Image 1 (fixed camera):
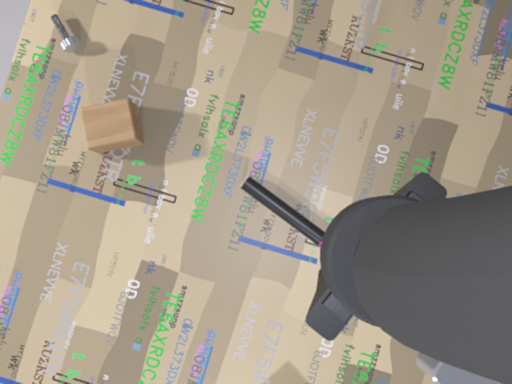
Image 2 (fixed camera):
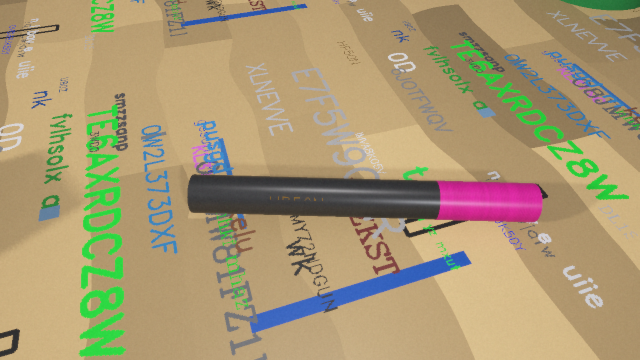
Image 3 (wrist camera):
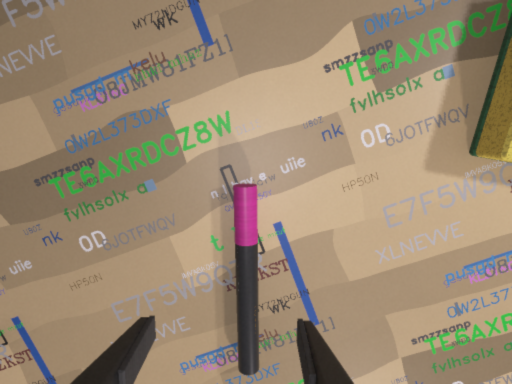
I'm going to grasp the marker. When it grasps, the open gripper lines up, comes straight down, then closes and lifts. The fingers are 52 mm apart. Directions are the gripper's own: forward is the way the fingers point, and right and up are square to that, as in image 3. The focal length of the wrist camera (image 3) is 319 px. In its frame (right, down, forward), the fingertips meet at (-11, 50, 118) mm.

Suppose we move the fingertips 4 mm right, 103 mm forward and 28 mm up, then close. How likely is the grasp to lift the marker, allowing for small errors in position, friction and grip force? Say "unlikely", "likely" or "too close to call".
too close to call

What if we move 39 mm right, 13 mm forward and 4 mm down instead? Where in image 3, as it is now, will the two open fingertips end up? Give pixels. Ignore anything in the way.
(260, 317) and (387, 320)

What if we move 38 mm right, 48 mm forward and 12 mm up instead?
(259, 248) and (360, 251)

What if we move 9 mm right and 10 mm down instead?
(181, 351) and (320, 354)
